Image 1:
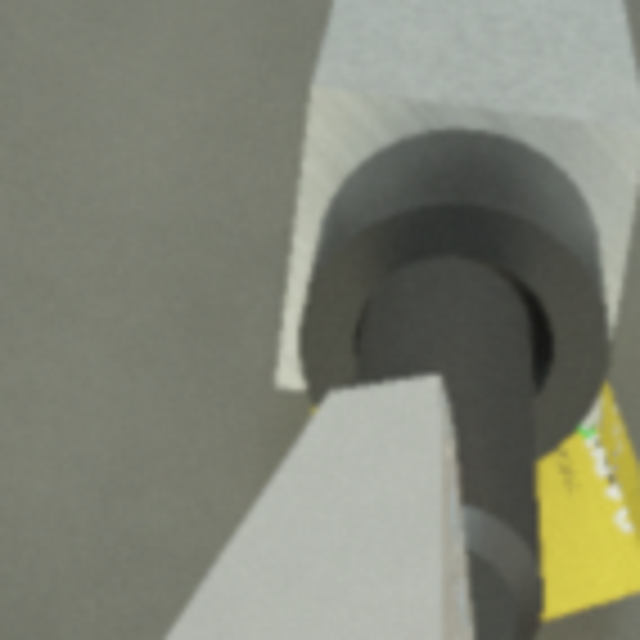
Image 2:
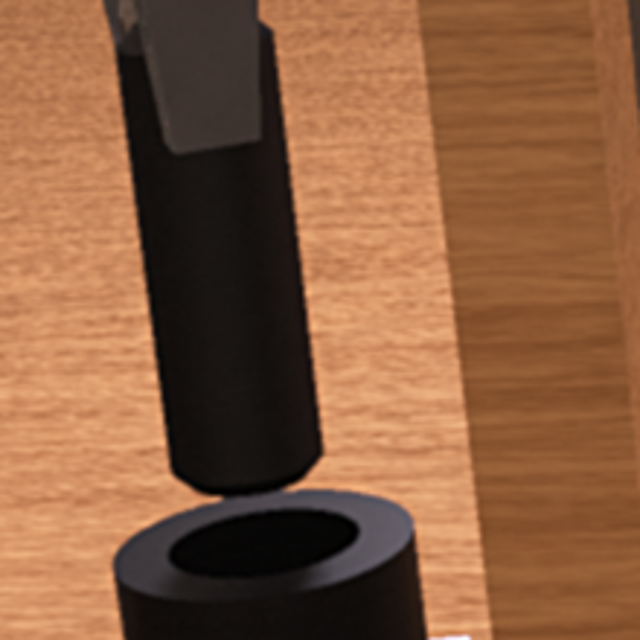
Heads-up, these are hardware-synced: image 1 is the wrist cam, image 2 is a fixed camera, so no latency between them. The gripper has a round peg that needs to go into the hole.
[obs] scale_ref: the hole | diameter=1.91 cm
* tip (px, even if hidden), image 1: x=445, y=325
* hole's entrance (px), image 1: x=454, y=347
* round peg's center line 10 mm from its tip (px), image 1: x=443, y=374
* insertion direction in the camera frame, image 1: [-0.02, -0.29, 0.96]
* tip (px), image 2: x=249, y=480
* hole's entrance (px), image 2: x=264, y=542
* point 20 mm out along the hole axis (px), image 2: x=237, y=351
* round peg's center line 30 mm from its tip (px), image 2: x=213, y=188
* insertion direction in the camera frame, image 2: [0.08, 0.95, 0.30]
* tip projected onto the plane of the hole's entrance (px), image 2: x=256, y=526
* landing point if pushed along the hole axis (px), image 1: x=447, y=301
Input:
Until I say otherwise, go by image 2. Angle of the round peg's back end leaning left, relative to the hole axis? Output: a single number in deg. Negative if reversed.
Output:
-1
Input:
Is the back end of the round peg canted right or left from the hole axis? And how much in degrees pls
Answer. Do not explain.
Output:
right, 1°
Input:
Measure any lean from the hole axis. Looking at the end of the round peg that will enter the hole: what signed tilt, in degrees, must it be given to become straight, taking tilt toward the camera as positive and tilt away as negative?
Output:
-2°
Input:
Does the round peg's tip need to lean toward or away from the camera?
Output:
It needs to lean away from the camera.
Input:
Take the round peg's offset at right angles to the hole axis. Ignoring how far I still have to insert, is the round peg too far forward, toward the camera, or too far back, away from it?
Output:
It's too far back.
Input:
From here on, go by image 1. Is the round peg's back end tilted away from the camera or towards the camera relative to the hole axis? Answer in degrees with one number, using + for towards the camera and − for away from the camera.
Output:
2
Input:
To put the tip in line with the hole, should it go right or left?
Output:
right
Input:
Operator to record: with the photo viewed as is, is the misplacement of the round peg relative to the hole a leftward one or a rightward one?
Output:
Leftward
